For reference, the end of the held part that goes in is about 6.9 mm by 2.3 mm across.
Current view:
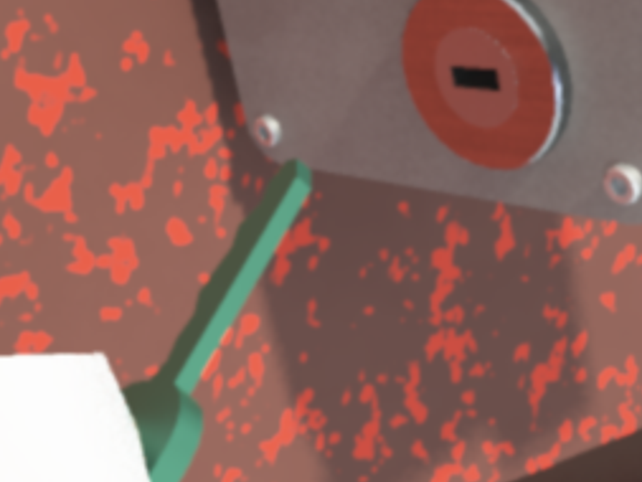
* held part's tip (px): [298, 165]
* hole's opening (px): [475, 78]

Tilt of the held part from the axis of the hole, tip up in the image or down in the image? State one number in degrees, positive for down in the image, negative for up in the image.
-28
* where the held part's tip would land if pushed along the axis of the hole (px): [471, 71]
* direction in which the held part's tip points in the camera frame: [0.51, -0.82, 0.26]

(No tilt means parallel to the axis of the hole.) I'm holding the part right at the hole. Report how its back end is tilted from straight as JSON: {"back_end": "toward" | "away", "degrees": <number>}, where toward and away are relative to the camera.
{"back_end": "away", "degrees": 6}

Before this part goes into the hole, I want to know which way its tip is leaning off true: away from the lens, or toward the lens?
Toward the lens
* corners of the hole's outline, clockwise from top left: [450, 65], [497, 69], [501, 91], [453, 87]

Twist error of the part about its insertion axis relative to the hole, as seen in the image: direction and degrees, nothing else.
counterclockwise 16°

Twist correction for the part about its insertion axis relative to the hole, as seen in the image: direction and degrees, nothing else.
clockwise 16°
